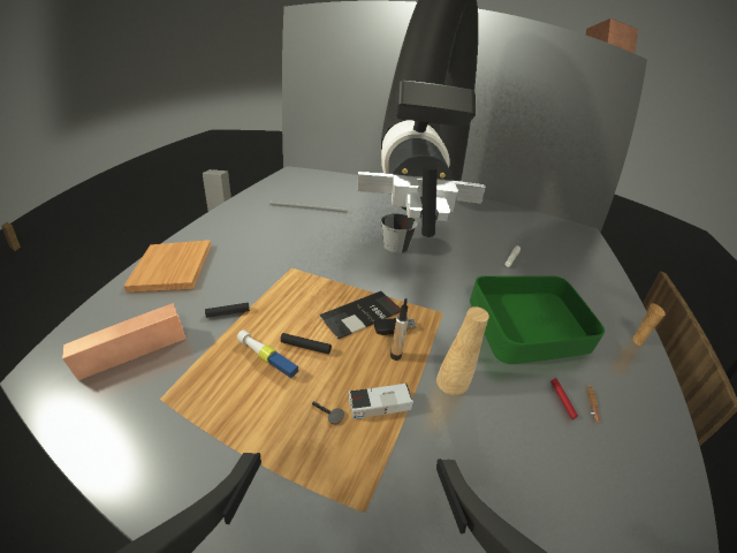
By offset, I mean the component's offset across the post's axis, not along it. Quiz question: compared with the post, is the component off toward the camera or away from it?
Away from it
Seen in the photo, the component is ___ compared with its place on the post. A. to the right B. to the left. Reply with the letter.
A
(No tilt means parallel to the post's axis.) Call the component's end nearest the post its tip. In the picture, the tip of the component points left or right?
right
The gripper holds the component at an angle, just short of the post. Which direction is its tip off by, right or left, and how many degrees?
Right, 7 degrees
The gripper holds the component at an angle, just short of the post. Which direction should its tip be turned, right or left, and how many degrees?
Left, 7 degrees
